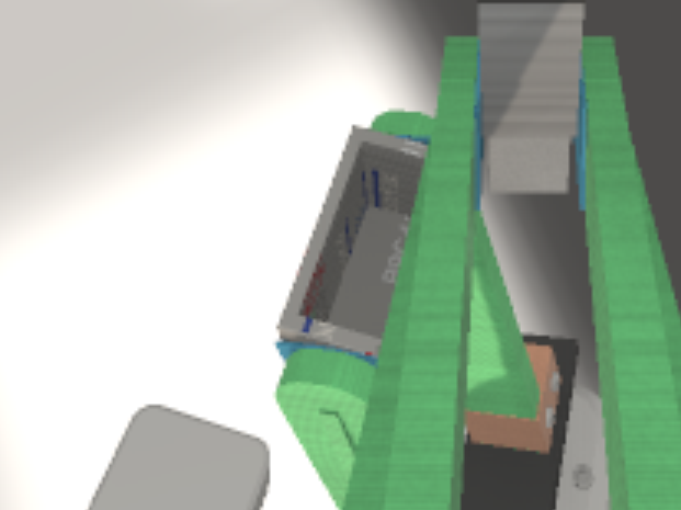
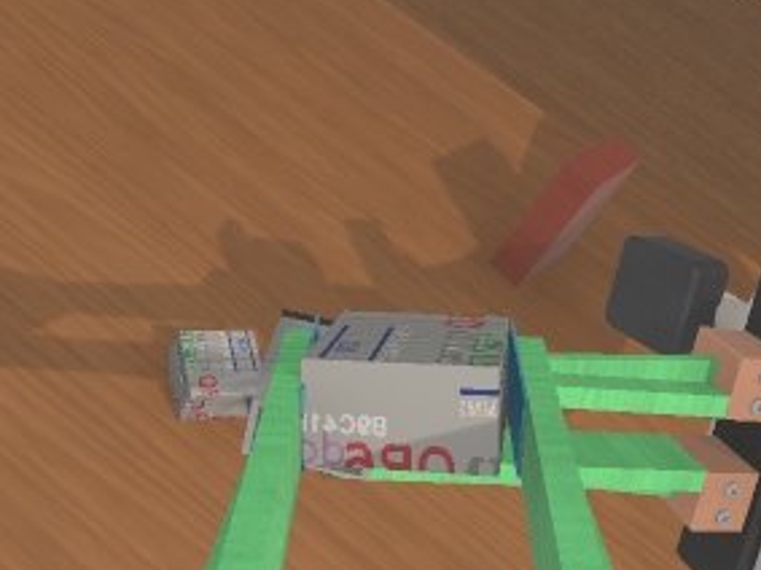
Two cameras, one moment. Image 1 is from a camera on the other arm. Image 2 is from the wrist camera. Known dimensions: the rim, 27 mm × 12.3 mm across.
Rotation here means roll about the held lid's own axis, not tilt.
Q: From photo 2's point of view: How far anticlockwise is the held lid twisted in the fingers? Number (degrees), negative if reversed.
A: +2
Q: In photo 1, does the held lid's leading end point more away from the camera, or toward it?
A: Toward
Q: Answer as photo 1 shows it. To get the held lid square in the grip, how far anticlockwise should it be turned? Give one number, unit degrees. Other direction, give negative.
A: +2
